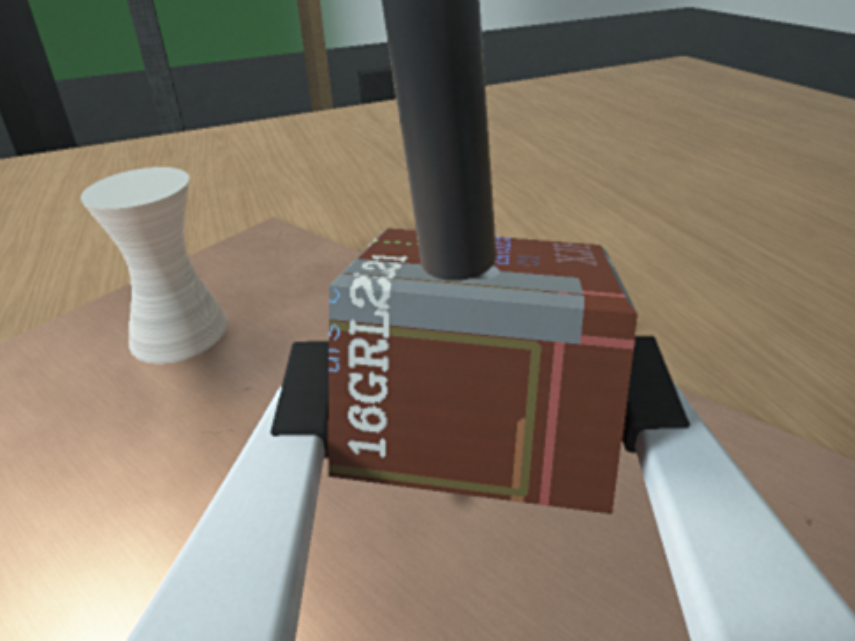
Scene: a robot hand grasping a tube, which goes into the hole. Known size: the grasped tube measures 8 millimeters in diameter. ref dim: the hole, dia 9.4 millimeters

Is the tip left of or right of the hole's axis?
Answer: Left
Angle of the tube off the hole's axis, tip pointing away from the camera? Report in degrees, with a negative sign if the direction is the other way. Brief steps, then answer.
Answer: If it were straight, the tube would be seen about 74° from end-on
It's seen about 55° from end-on
Its back end leans 74 - 55 = 19° closer to the camera, so its tip points farther from the camera
So: 19
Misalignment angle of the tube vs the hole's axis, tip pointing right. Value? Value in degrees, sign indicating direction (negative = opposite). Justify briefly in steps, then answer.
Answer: Tip at (458, 257)
20 mm back along its center line: (438, 69)
If it were straight, that would be at (469, 58)
The difference has a component of 28.1 px left
At about 10.91 px/mm, that's 28.1 / 10.91 = 2.6 mm
Its back end leans asin(2.6 / 20) = 7° that way, so its tip points right
So: 7
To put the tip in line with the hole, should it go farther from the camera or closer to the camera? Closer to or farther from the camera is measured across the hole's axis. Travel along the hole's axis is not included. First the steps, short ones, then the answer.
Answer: Tip at (458, 257), hole at (469, 269)
Gap along the axis ≈ 10.4 mm
Pushed straight in, it lands at (453, 350)
Its miss has a component of 78.6 px closer to the camera
Scale that way ≈ 2.71 px/mm
Offset = 78.6 / 2.71 = 29.0 mm
So: Farther
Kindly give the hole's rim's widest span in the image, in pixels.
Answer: 60 px
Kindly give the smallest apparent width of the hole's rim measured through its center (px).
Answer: 18 px
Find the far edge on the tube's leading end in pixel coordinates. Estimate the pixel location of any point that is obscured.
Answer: (458, 236)
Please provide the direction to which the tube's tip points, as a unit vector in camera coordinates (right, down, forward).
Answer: [0.10, 0.85, 0.52]
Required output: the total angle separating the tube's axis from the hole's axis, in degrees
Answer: 21°
